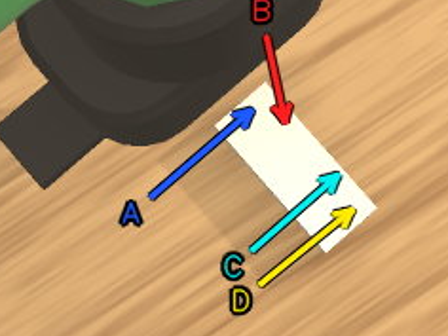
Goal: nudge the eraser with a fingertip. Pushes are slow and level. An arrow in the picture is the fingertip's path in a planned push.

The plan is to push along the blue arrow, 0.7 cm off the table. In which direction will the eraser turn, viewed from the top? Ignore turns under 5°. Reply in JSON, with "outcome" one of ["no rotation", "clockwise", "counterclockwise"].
{"outcome": "clockwise"}
